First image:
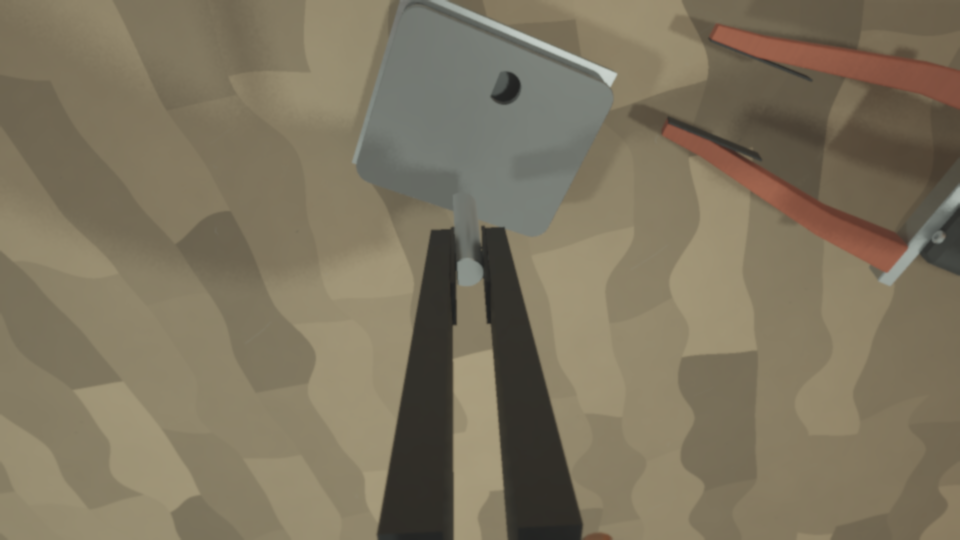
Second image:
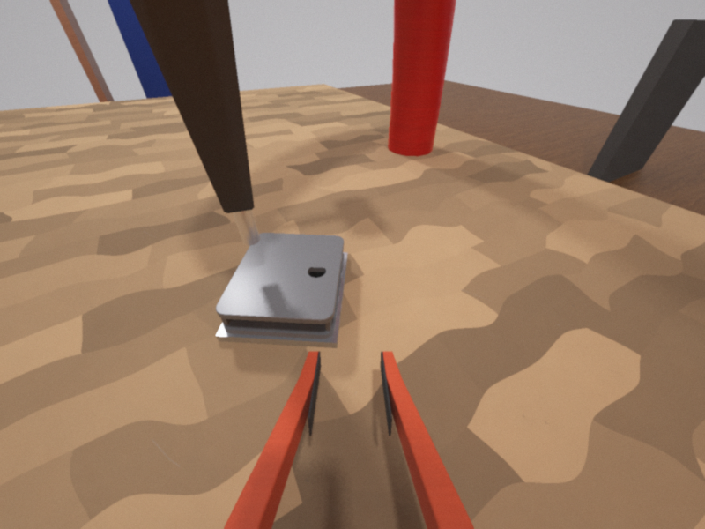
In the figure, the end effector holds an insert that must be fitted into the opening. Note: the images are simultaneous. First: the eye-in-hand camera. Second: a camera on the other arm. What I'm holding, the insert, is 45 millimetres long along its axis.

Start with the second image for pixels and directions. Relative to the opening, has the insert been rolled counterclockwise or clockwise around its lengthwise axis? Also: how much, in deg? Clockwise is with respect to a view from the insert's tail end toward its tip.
Counterclockwise, 23°
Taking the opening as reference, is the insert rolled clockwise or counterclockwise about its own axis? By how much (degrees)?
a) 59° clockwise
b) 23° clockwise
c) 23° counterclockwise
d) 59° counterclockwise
c
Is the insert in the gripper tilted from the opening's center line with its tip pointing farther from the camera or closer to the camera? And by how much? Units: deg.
Farther, 2°
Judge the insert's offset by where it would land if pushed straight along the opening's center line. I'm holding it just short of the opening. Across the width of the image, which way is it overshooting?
To the left.
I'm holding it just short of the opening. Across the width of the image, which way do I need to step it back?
To the right.
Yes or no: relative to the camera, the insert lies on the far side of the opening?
Yes
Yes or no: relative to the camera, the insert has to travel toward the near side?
Yes
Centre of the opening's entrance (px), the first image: (504, 88)
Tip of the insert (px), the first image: (461, 205)
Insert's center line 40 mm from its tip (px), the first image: (466, 264)
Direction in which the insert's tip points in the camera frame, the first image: [-0.06, -0.58, 0.81]
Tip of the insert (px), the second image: (251, 240)
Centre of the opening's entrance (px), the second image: (316, 271)
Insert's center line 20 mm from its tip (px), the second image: (243, 214)
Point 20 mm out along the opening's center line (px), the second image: (314, 248)
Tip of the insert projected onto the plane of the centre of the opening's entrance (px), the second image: (258, 266)
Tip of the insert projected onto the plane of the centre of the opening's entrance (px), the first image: (461, 180)
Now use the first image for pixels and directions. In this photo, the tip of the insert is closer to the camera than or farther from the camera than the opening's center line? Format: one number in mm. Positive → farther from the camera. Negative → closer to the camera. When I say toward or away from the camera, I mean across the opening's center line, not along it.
36.2
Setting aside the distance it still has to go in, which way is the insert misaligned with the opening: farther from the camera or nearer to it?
Farther
